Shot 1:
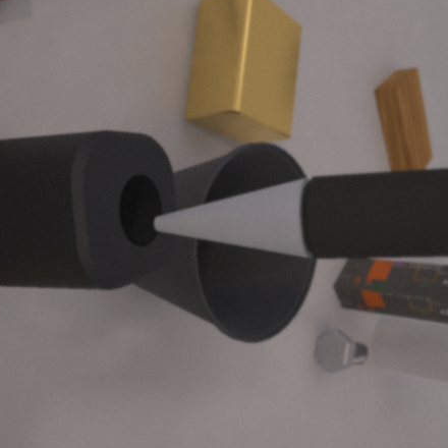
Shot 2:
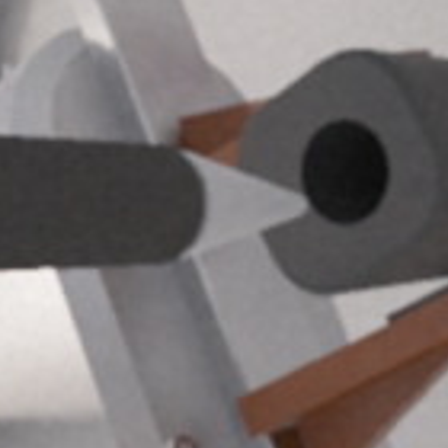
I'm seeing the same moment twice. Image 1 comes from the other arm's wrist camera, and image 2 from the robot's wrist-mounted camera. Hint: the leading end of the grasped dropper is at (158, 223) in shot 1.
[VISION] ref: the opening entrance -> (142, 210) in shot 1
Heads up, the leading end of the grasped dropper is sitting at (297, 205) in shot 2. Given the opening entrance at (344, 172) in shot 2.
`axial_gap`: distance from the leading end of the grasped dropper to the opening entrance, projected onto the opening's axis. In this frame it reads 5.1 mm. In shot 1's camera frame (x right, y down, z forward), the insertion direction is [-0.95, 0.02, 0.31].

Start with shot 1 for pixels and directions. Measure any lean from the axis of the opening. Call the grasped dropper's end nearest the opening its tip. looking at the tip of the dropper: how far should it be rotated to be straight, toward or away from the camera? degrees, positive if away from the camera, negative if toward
+2°
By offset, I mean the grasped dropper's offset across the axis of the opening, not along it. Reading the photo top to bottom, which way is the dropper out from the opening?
Toward the bottom
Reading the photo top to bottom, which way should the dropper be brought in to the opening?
Toward the top
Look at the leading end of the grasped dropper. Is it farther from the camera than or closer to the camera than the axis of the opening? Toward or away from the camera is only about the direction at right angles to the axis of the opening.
Closer
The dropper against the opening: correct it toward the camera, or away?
away
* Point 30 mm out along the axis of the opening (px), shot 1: (331, 205)
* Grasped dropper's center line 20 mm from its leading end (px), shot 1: (291, 218)
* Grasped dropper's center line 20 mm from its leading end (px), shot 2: (178, 204)
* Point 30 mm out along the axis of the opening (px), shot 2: (159, 176)
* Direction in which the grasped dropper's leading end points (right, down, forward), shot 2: [0.46, 0.01, 0.89]
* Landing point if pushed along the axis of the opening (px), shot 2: (325, 203)
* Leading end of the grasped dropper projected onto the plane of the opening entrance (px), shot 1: (128, 224)
